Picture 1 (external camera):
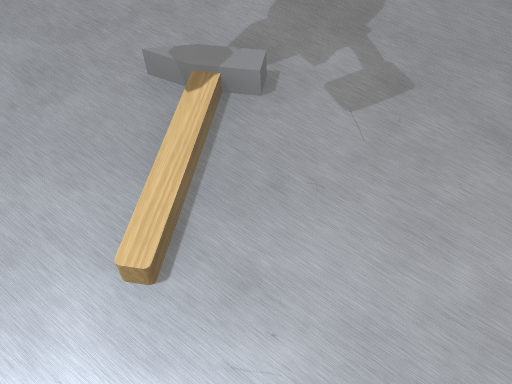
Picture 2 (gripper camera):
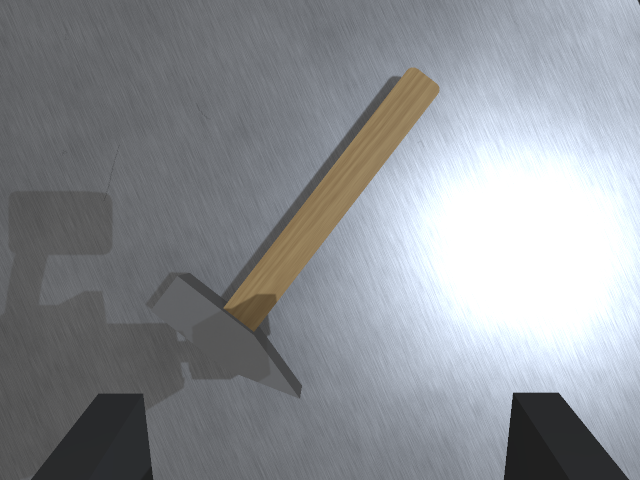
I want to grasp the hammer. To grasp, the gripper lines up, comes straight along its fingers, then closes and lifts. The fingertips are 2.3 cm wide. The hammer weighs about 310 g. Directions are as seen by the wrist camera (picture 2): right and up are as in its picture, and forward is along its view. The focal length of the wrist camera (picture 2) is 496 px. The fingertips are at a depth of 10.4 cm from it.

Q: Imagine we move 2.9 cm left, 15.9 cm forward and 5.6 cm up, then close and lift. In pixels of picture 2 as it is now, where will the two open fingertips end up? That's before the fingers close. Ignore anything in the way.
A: (199, 212) and (338, 211)

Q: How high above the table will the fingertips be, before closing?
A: 1.2 cm

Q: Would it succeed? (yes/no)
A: no

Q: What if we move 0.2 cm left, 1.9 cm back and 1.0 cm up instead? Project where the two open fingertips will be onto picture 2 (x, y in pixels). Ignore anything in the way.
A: (102, 424) and (531, 423)
